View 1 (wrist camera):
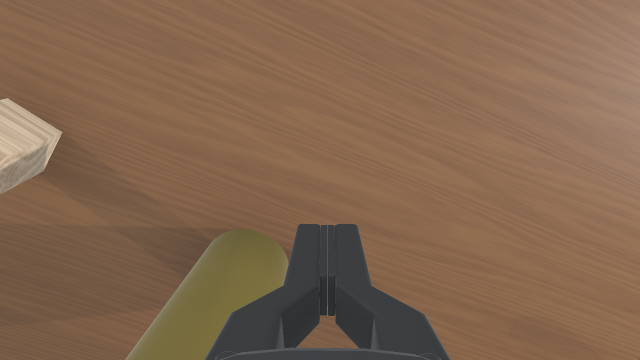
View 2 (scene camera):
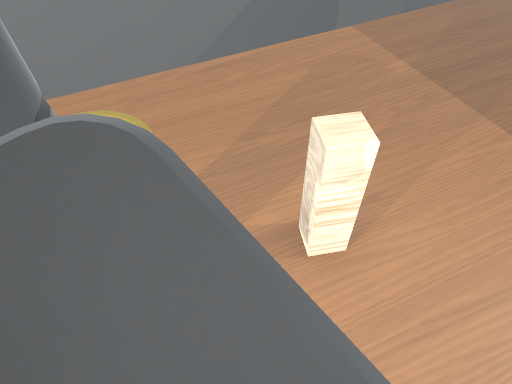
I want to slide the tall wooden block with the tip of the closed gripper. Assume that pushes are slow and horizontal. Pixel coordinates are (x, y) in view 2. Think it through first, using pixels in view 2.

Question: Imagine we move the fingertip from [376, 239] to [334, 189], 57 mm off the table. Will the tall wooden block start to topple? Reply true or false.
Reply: Center of mass: [331, 192]
The push is 57 mm up, and the edge of the base is 14 mm past the center of mass.
Tipping takes table friction over about 0.2, and most tables have more.
Answer: true
